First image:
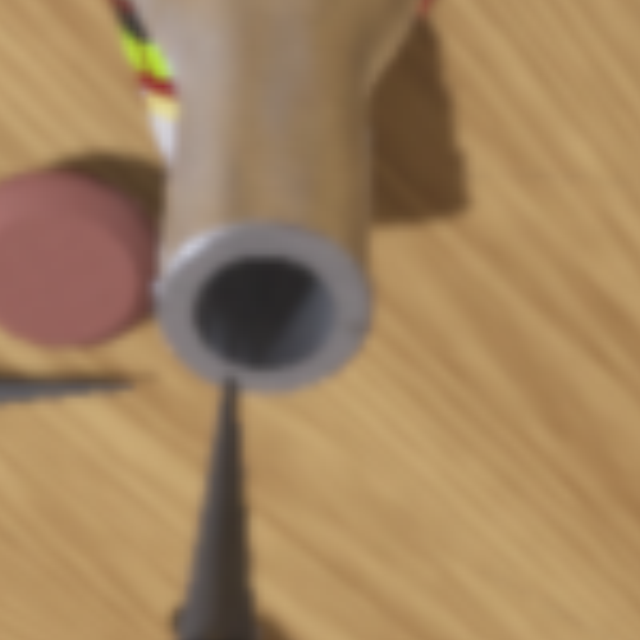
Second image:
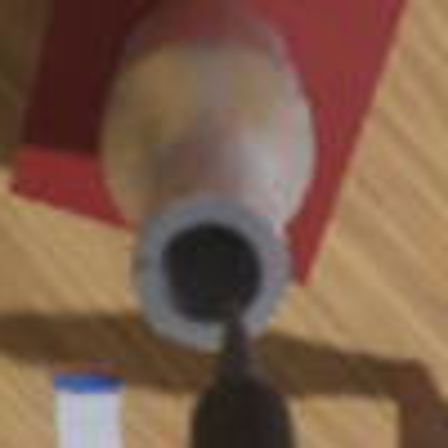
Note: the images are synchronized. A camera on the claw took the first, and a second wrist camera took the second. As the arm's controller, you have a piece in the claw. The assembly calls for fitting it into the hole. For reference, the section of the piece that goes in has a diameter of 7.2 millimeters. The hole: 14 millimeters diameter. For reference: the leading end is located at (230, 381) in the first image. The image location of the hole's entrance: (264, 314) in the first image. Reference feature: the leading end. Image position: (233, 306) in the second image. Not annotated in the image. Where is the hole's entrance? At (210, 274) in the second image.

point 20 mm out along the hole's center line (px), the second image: (211, 327)
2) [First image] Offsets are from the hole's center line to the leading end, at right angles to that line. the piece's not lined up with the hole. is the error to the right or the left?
to the left
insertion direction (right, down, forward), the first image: [0.05, -0.77, 0.64]
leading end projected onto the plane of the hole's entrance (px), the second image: (232, 279)
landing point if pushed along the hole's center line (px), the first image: (234, 308)
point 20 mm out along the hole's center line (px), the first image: (258, 456)
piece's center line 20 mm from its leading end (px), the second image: (237, 365)
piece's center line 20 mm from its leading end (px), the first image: (223, 535)
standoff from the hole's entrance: 10.7 mm
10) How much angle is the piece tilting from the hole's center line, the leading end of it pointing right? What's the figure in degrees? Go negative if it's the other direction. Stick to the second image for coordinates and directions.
0
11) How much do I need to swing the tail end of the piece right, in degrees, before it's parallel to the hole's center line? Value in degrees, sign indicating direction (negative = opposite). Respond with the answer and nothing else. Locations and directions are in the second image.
0
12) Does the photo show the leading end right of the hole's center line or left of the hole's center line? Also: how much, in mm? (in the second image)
2.8 mm right
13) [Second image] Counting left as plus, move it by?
2.8 mm
